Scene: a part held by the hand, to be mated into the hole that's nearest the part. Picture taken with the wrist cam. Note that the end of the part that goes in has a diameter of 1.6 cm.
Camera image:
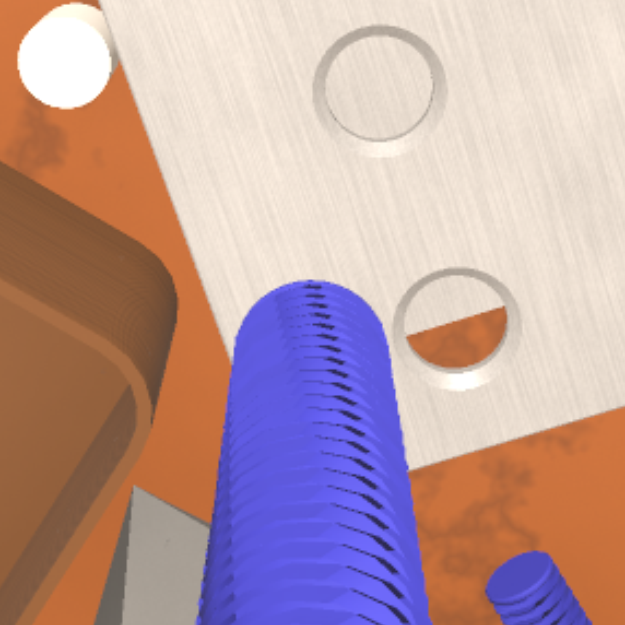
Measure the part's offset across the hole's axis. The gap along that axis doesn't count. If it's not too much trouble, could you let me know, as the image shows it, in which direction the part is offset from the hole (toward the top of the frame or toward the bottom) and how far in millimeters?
Toward the bottom of the frame, 8 mm
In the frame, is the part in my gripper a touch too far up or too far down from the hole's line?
down
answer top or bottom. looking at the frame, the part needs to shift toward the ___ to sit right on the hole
top
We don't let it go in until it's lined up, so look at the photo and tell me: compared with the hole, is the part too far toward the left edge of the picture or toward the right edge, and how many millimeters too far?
Toward the left edge, 10 mm
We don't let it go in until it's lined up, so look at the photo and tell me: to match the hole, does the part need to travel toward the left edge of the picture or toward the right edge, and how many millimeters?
Toward the right edge, 10 mm
